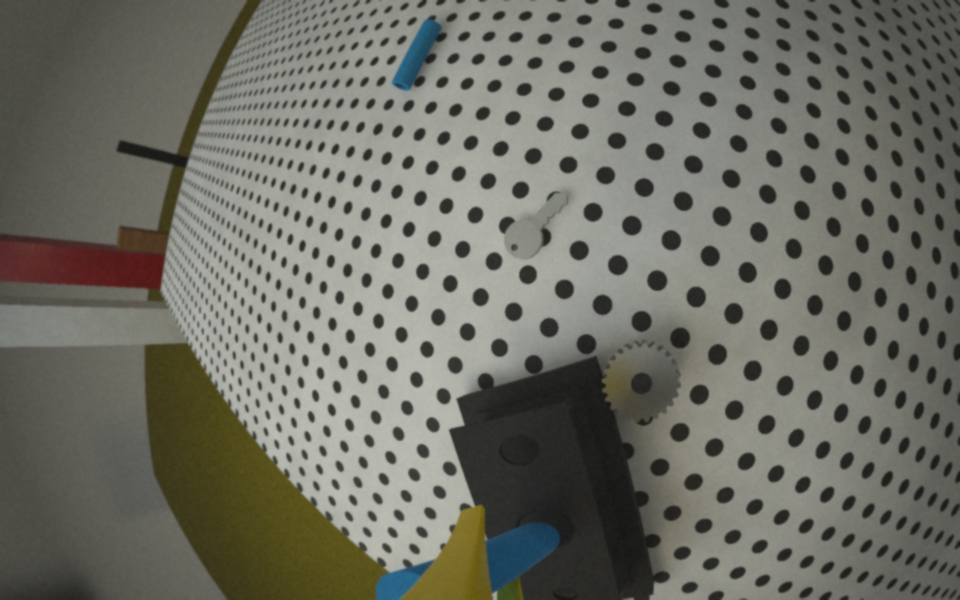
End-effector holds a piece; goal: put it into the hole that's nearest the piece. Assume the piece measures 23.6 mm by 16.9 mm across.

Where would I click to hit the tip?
[534, 539]

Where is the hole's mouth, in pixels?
[544, 530]

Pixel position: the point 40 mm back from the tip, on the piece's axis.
[493, 562]

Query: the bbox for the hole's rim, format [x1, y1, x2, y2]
[517, 512, 573, 547]

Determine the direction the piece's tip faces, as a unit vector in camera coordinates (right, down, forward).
[0.49, 0.37, 0.79]

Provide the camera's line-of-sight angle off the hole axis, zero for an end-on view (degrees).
37°

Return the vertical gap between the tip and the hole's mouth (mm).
4.7 mm

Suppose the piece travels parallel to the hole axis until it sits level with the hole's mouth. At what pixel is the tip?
[537, 534]

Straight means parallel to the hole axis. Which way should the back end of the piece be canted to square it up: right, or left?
It should be canted right.

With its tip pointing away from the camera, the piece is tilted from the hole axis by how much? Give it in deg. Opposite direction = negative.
18

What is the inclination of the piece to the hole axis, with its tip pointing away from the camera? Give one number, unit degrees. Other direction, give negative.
18

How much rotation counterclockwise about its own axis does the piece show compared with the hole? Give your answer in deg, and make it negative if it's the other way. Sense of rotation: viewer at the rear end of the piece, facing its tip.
0

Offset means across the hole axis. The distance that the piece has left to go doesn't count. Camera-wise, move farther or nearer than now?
Nearer

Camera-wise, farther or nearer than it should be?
Farther
